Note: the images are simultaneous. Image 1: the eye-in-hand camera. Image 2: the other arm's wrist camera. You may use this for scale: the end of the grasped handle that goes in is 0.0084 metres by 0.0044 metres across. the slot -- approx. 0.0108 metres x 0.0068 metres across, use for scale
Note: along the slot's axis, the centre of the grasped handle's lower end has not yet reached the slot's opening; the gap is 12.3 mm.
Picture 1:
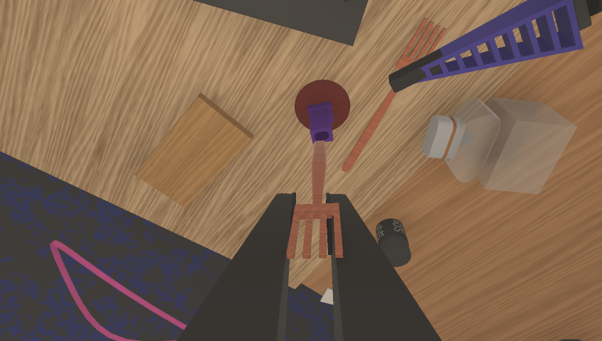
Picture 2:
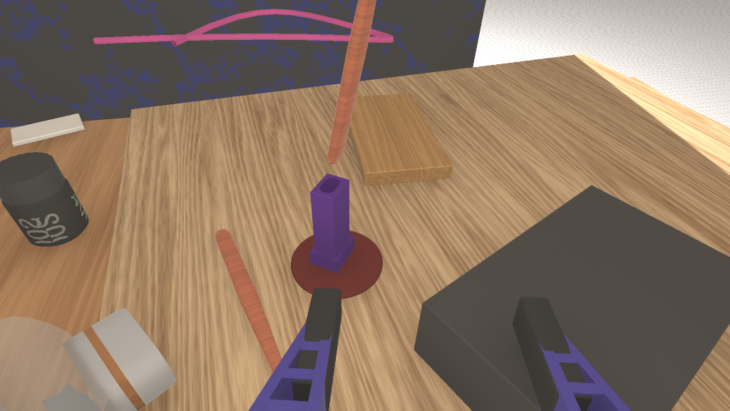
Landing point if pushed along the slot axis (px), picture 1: (319, 134)
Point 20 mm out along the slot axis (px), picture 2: (328, 145)
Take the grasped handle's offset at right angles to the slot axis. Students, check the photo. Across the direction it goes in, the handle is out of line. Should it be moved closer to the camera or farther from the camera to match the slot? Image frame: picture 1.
Farther
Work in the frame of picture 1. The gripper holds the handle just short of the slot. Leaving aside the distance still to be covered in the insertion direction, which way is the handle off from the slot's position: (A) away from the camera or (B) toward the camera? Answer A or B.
B
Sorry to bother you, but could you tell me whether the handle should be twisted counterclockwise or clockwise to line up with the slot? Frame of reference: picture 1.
Counterclockwise
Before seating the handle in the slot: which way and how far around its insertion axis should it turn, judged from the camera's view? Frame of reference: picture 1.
counterclockwise 8°
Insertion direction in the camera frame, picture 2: [-0.03, 0.76, 0.65]
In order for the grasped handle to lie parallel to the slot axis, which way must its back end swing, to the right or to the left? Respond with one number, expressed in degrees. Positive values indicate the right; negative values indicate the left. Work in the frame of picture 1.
+1
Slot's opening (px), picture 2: (330, 185)
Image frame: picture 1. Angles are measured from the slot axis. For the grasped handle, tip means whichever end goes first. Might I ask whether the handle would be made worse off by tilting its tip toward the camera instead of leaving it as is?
No
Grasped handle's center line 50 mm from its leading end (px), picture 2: (358, 44)
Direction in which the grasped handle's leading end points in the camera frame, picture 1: [0.07, -0.35, 0.93]
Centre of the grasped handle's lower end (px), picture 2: (333, 160)
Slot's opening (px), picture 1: (321, 136)
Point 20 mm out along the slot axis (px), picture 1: (322, 149)
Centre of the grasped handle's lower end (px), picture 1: (320, 142)
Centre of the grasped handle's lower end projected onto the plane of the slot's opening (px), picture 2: (334, 184)
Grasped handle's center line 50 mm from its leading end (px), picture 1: (318, 167)
